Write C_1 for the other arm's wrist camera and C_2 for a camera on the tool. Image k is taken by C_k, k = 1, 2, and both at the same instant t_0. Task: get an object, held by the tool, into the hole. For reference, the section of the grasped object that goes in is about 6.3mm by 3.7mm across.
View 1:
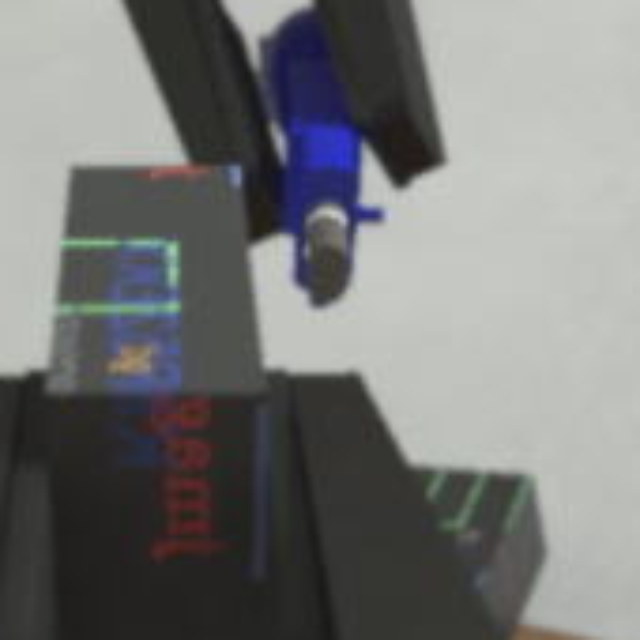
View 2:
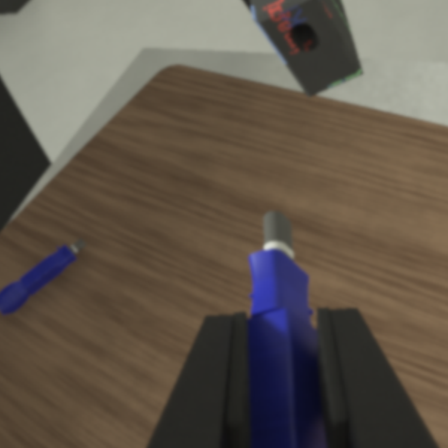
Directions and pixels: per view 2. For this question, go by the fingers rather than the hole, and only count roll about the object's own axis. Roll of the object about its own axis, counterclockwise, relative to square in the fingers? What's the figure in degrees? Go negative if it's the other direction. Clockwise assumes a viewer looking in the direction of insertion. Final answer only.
27

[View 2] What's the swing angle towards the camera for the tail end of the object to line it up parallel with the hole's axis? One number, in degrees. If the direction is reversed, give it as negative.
1

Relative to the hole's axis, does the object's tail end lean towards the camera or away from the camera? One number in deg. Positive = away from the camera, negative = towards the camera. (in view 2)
1

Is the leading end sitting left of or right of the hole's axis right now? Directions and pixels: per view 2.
left

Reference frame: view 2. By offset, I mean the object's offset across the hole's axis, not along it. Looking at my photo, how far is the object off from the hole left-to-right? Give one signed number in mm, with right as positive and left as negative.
-10 mm

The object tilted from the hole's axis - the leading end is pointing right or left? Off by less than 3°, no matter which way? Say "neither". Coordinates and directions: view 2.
right

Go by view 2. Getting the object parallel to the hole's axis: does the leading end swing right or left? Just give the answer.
left

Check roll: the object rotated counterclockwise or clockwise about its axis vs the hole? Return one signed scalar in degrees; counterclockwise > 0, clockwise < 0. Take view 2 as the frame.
2

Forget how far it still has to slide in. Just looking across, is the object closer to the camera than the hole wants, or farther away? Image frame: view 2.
farther away

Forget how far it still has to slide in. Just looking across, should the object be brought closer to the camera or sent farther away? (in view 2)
closer

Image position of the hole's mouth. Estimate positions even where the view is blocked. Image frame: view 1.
(152, 263)

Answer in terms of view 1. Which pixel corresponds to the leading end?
(327, 275)

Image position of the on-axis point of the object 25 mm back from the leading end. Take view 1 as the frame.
(322, 170)

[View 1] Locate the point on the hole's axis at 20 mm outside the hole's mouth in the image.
(152, 161)

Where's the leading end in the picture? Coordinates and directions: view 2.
(277, 219)

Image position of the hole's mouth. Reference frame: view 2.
(304, 37)

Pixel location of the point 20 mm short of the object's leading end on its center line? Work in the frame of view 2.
(282, 322)

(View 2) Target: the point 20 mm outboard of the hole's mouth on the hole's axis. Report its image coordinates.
(321, 116)

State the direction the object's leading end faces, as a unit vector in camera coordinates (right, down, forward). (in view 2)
[-0.05, -0.75, 0.66]

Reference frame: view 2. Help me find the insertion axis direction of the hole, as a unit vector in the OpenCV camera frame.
[-0.11, -0.72, 0.68]

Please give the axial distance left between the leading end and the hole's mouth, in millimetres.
26

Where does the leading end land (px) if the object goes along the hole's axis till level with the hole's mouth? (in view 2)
(263, 114)

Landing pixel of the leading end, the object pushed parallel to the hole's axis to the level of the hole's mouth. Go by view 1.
(358, 419)
